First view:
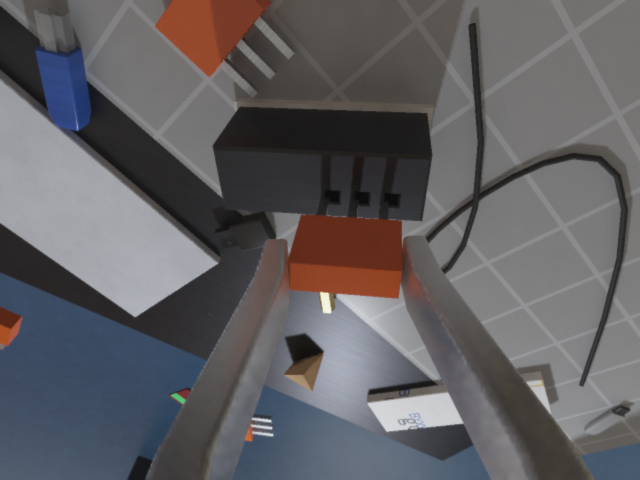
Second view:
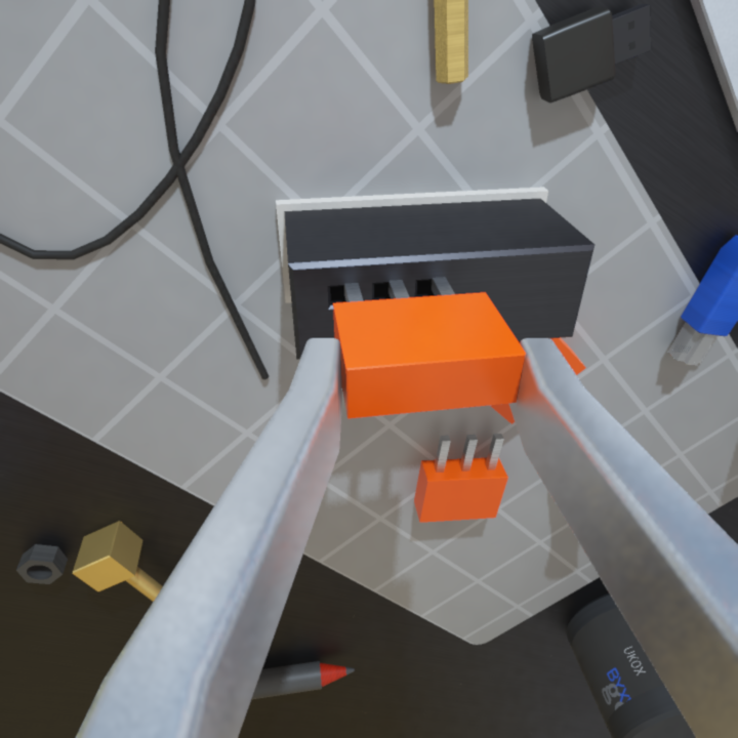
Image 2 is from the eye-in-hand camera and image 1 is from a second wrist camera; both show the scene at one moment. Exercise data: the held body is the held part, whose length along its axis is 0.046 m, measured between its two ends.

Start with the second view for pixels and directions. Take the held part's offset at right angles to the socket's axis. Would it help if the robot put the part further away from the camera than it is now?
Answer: Yes

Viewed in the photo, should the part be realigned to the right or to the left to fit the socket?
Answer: Left

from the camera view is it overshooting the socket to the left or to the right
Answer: to the right
